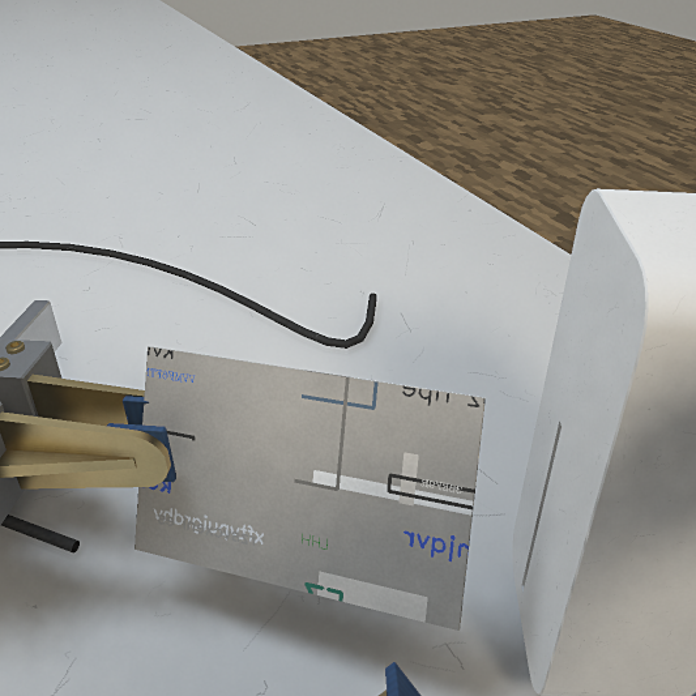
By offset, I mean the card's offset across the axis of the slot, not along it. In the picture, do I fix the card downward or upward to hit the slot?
Fix it upward in the picture.
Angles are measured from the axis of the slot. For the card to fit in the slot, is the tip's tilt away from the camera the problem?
No
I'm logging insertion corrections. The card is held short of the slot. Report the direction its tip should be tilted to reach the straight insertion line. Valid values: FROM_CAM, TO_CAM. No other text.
FROM_CAM
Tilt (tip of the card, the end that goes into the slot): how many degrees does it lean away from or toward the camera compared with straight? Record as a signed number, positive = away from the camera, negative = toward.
-14°
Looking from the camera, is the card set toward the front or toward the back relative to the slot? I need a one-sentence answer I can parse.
It is set toward the front.
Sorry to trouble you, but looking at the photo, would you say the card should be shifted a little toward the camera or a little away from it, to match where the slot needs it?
away
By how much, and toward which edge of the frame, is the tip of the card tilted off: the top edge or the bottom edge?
8° toward the bottom edge
